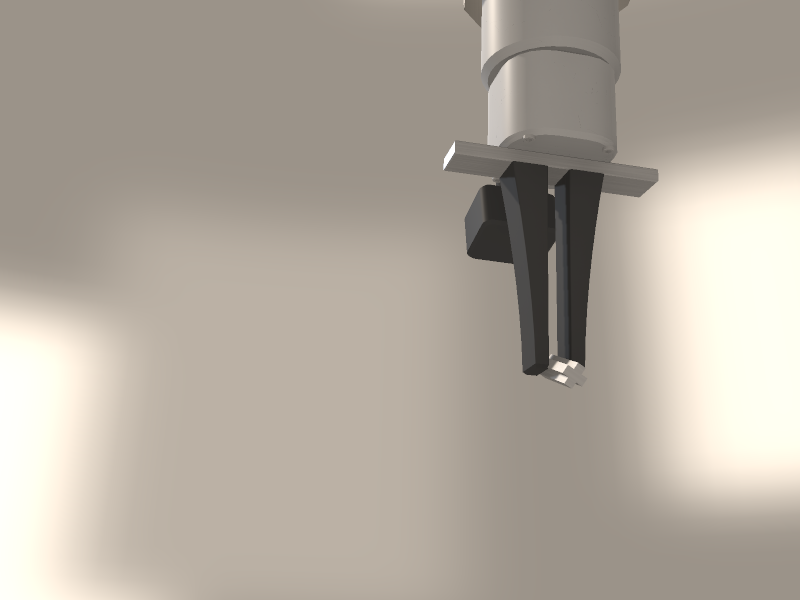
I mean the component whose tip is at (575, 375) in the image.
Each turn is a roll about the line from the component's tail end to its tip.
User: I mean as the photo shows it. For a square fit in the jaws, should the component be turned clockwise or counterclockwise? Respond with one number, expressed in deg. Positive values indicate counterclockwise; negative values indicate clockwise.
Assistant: 28

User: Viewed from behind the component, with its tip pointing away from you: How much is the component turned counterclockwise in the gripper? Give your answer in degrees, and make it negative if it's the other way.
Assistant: 28
